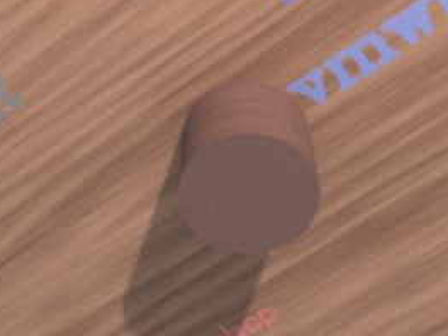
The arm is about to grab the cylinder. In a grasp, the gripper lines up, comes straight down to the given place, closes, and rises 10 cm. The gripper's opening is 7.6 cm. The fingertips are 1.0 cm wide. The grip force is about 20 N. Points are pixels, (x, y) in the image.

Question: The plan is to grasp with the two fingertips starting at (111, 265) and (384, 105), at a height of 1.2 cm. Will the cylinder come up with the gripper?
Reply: Yes.
